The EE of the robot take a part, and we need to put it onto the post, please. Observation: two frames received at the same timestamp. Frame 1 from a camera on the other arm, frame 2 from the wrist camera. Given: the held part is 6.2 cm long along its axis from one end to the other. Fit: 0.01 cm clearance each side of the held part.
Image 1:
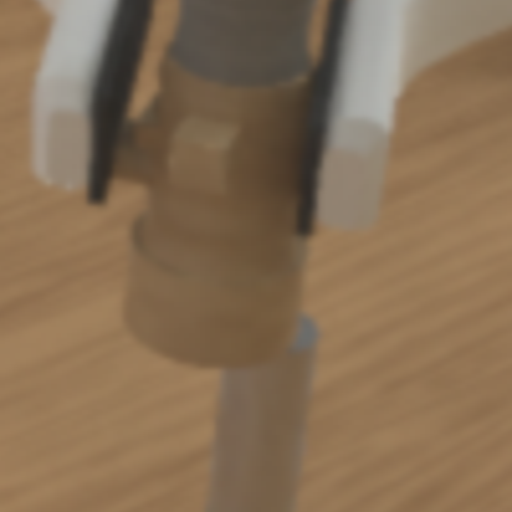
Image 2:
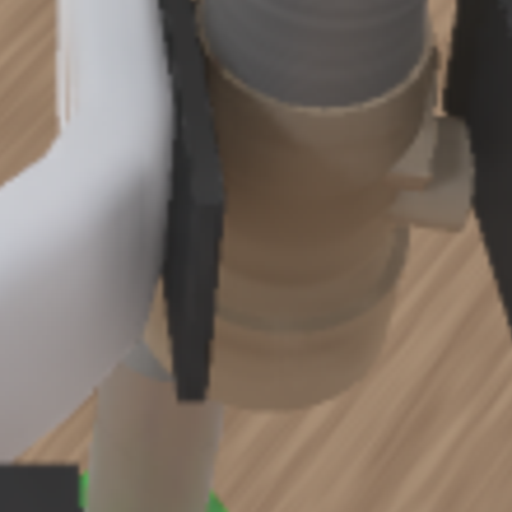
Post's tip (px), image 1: (273, 327)
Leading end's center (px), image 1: (209, 323)
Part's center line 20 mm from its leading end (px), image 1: (231, 130)
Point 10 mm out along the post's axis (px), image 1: (284, 233)
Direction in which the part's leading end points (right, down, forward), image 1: [-0.04, 0.90, 0.43]
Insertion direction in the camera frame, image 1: [-0.03, 0.90, 0.42]
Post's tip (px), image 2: (172, 326)
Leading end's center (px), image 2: (260, 306)
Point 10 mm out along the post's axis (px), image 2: (186, 231)
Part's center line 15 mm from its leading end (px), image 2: (288, 160)
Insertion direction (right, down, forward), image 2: [-0.01, 0.64, 0.77]
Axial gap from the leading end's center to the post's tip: 0 mm
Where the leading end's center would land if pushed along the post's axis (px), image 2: (260, 308)
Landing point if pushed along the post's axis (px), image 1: (209, 325)
